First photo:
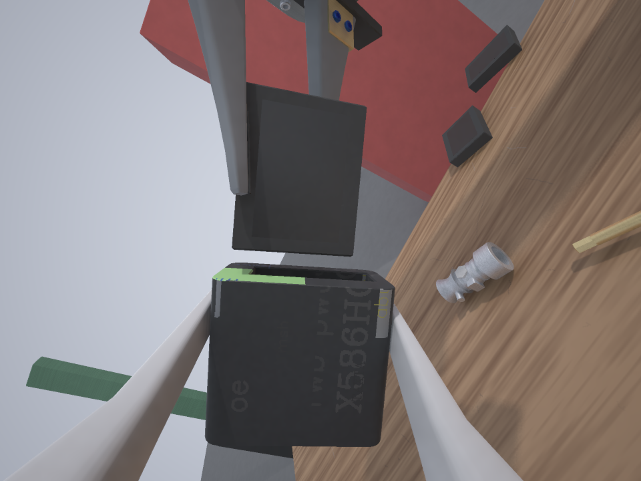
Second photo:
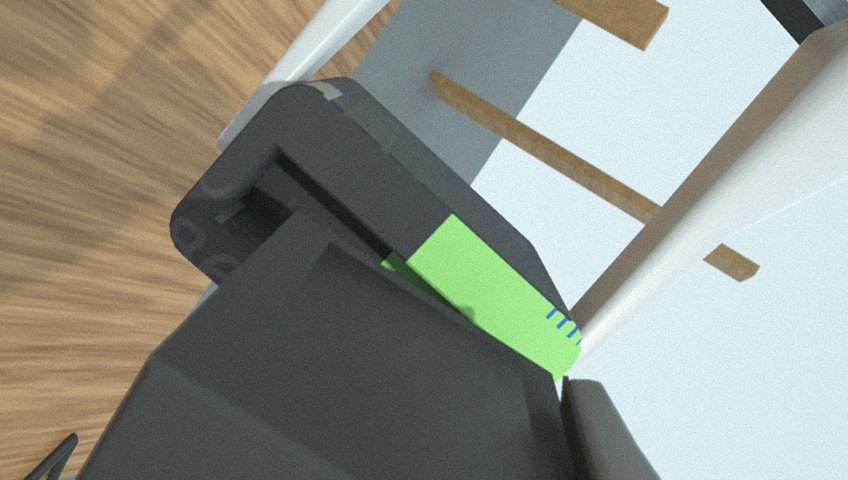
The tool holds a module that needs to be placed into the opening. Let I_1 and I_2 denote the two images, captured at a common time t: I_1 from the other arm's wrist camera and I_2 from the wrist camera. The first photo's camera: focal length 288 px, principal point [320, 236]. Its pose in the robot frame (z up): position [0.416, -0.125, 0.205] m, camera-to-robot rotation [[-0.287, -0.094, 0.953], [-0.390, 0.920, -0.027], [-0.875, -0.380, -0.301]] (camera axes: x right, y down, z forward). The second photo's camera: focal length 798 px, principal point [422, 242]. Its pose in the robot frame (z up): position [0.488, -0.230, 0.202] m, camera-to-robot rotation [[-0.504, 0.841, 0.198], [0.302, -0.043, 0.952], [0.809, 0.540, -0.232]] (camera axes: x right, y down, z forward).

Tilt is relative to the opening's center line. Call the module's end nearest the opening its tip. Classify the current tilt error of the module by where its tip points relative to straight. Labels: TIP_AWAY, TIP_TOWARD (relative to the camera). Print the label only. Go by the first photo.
TIP_TOWARD
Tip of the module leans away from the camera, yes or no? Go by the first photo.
No
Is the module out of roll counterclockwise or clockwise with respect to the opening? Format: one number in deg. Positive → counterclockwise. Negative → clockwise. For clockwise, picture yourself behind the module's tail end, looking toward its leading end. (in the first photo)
+9.6
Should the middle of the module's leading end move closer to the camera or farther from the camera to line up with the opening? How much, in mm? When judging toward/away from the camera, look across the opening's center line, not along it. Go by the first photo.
2 mm farther
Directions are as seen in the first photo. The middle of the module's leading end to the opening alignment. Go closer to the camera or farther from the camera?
farther
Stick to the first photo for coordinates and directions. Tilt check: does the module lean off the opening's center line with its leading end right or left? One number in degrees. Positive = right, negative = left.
-0.8
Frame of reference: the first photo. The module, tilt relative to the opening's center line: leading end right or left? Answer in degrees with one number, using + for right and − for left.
-0.8
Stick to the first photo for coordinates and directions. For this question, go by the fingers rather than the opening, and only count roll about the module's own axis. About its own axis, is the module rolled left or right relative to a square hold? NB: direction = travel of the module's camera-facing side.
left
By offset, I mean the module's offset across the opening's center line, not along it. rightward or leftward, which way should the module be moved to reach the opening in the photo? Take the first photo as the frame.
rightward
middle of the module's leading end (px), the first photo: [292, 251]
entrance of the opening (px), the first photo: [312, 273]
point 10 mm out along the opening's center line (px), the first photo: [314, 248]
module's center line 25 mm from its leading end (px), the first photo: [298, 186]
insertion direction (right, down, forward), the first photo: [-0.07, 0.99, 0.08]
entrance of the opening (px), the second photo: [357, 283]
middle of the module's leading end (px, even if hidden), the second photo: [403, 326]
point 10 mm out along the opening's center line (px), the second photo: [350, 301]
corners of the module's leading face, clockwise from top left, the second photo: [299, 216], [544, 372], [501, 430], [259, 279]
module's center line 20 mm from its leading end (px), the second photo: [392, 380]
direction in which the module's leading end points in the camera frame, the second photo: [0.05, -0.23, 0.97]
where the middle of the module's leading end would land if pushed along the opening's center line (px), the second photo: [405, 308]
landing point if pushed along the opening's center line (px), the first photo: [291, 273]
